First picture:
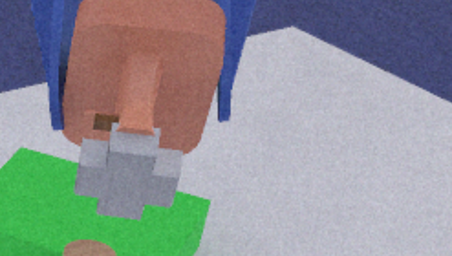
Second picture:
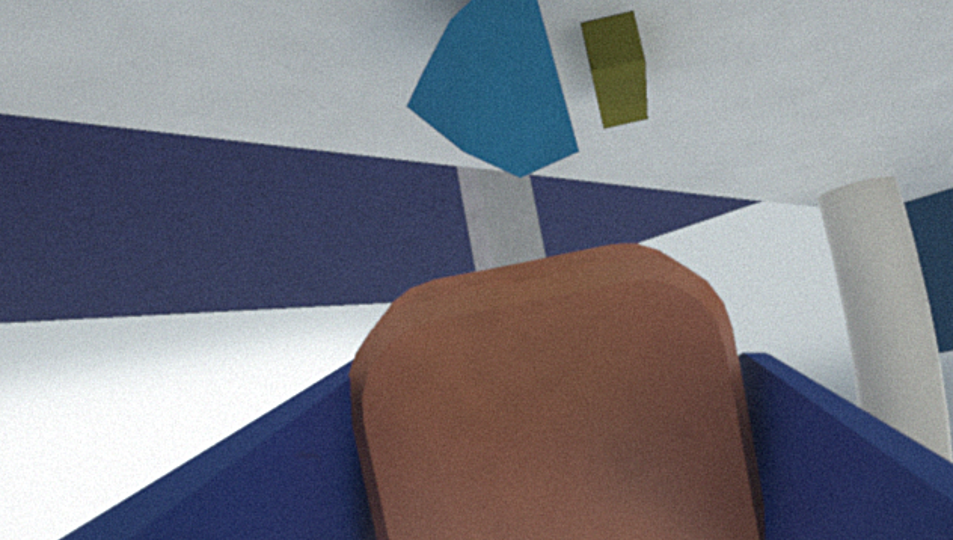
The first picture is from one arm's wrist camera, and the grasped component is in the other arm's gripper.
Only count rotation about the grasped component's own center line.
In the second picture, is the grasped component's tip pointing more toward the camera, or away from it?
Away
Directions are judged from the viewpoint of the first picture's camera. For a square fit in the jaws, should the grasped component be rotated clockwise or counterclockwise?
Counterclockwise
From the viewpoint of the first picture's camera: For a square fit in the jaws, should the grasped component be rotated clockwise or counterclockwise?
Counterclockwise
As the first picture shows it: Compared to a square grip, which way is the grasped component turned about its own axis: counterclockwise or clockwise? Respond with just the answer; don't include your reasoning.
Clockwise
